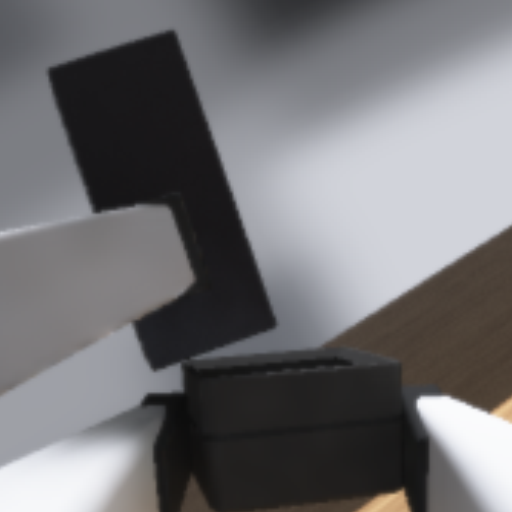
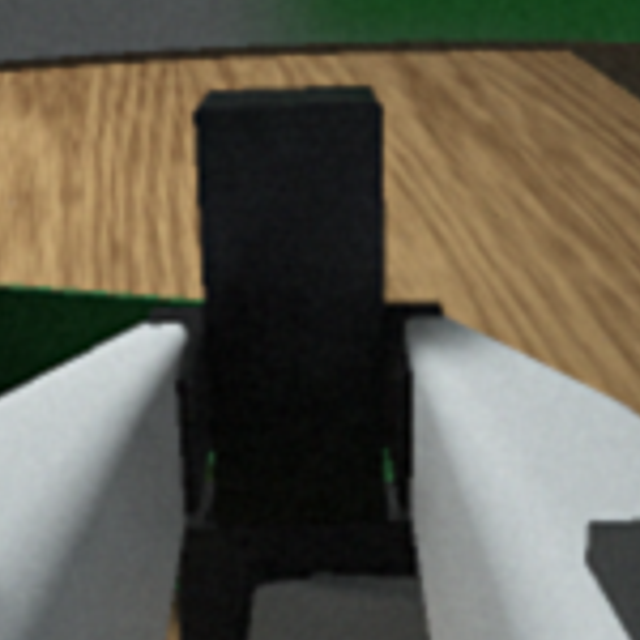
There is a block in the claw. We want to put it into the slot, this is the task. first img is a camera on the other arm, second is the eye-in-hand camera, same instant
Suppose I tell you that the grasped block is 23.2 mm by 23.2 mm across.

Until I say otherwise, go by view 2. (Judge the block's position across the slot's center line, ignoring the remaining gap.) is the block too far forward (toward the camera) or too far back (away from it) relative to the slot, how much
too far forward, 14.0 mm
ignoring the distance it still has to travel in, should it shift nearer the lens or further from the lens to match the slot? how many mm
further from the lens, 14.0 mm
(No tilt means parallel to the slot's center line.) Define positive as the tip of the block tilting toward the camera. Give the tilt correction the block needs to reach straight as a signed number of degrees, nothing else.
15
